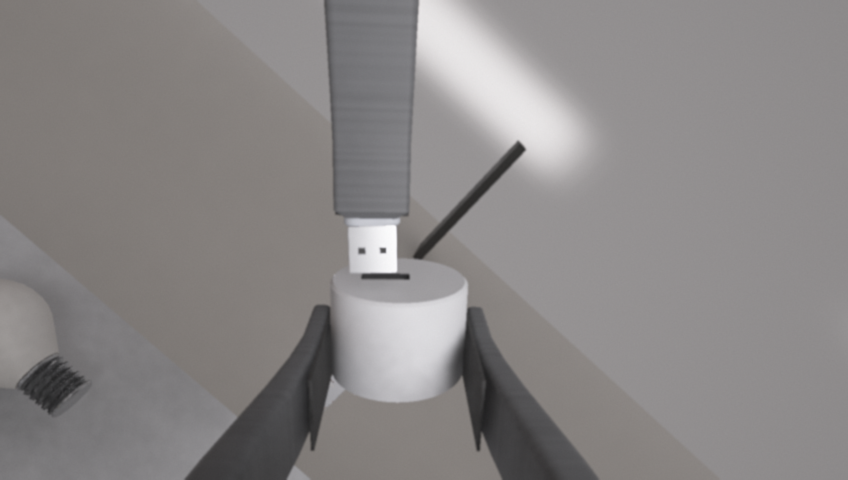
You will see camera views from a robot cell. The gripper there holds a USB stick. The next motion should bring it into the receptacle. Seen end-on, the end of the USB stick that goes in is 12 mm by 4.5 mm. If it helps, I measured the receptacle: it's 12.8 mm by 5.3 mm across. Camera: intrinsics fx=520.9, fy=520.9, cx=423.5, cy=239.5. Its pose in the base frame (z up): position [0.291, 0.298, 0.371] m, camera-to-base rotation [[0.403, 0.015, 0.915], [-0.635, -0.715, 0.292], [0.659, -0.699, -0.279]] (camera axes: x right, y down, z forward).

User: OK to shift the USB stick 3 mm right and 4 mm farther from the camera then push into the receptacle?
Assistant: Not yet. Swing the USB stick's tail end 9 deg closer to the camera, pivoting on its tip. Then make that move, and guide it straight in.
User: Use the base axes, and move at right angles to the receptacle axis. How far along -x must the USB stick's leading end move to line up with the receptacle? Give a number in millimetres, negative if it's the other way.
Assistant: -4
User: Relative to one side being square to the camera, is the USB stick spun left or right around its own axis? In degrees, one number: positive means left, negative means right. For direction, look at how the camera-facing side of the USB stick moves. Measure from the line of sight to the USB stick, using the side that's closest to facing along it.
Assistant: 2
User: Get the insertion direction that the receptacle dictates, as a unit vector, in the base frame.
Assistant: [0.25, -0.59, -0.77]
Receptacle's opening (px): [385, 276]
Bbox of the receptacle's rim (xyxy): [360, 272, 410, 280]
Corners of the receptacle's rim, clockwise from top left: [362, 272], [409, 273], [410, 280], [360, 279]
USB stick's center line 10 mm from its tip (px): [372, 232]
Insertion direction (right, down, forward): [-0.03, 0.96, 0.27]
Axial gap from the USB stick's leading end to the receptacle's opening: 3 mm
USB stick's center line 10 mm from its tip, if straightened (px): [373, 233]
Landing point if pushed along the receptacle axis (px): [373, 280]
